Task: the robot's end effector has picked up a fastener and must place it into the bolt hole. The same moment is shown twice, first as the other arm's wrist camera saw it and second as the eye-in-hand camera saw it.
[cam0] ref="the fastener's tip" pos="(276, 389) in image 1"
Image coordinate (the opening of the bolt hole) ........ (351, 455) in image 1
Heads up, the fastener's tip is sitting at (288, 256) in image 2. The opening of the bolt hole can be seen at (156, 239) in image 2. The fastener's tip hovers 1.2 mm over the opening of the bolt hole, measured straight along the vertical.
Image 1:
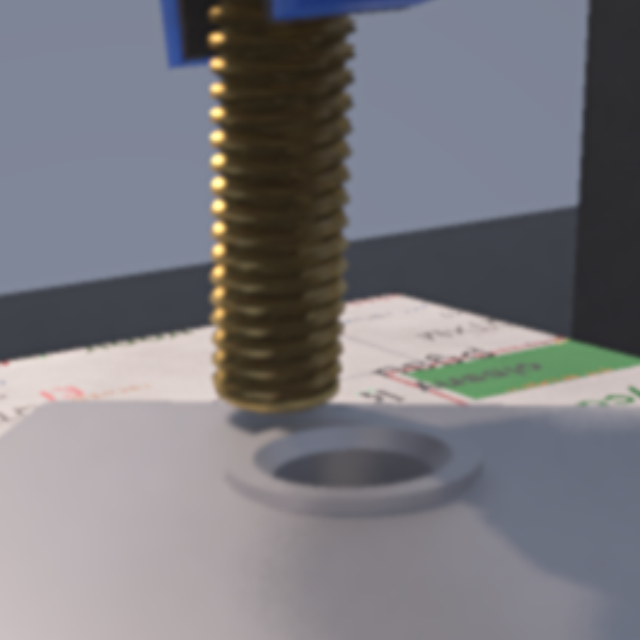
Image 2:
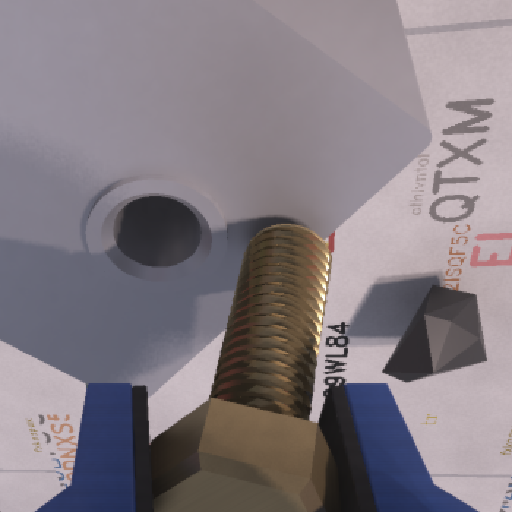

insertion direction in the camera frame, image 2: [0.13, -0.73, 0.67]
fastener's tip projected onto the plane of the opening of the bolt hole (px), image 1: (276, 398)
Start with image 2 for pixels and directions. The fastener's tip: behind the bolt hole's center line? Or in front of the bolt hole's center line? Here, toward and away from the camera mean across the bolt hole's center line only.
behind
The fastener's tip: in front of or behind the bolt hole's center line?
behind
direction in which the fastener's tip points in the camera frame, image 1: [0.04, 0.86, 0.51]
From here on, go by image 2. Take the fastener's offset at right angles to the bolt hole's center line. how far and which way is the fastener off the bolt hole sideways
24.4 mm right
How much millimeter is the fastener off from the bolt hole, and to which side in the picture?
24.4 mm to the right
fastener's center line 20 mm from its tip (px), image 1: (279, 225)
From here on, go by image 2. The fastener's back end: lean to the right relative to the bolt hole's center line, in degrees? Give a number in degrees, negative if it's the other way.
-8
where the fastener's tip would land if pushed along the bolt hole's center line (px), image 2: (287, 252)
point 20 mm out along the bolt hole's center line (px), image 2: (146, 312)
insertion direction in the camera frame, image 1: [0.08, 0.92, 0.38]
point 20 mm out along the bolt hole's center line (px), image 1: (349, 262)
